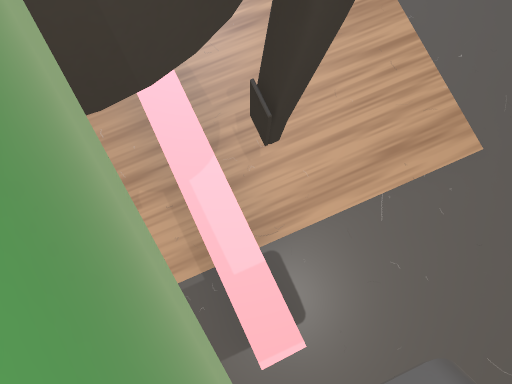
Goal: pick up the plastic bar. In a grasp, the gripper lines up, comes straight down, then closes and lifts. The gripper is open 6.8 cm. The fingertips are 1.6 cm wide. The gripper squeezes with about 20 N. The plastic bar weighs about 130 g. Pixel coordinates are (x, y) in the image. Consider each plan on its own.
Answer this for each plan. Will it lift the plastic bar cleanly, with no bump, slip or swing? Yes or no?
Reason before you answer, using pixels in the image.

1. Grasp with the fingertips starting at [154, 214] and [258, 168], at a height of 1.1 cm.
Way in: clear.
The fingers overlap it by 1.5 cm from their tips.
Width at the pads: 2.5 cm
Once gripped, the pads press on it head-on.
Weight: about 130 g
Center of mass: [205, 186], 0.2 cm horizontally from the middle of where it's gripped
The pads can hold that.
Answer: Yes

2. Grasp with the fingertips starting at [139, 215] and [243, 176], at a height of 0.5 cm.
Way in: clear.
The fingers overlap it by 2.2 cm from their tips.
Width at the pads: 2.5 cm
Once gripped, the pads press on it head-on.
Weight: about 130 g
Center of mass: [205, 186], 0.1 cm horizontally from the middle of where it's gripped
The pads can hold that.
Answer: Yes
